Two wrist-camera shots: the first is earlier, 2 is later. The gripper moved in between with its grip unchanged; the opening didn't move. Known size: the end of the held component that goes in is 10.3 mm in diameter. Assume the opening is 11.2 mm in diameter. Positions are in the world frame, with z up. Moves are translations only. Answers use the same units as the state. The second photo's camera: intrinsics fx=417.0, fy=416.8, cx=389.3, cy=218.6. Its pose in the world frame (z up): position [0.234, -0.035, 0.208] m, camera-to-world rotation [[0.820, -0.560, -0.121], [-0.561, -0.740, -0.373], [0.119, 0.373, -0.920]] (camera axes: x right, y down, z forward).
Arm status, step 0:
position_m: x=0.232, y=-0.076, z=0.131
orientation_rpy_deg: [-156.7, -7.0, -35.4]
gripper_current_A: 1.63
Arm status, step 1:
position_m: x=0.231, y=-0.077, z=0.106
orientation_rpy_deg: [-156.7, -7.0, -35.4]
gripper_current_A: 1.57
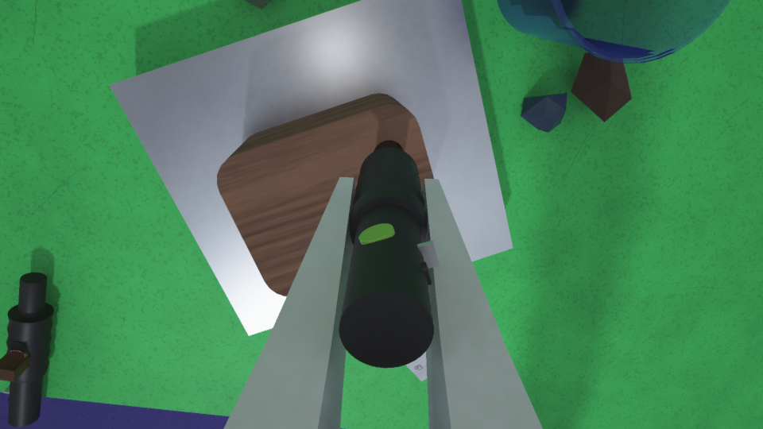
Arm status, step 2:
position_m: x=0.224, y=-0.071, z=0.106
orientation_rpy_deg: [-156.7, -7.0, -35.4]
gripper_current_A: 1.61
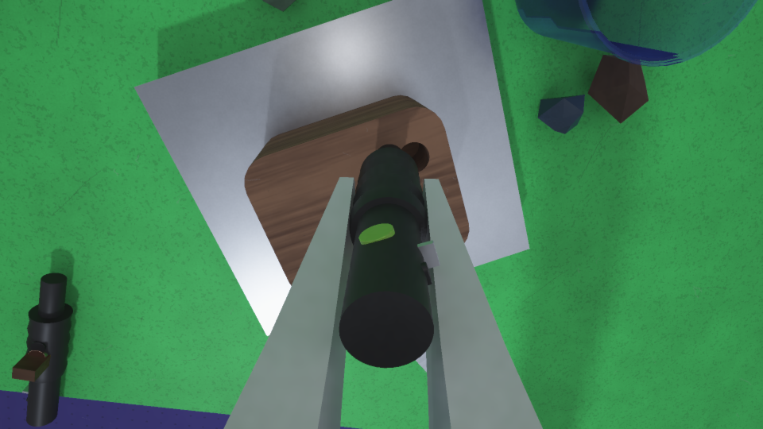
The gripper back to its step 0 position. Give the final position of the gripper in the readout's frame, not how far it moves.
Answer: x=0.232, y=-0.076, z=0.131
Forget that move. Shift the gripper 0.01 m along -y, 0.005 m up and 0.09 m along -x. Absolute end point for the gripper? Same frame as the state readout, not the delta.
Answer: x=0.134, y=-0.081, z=0.111
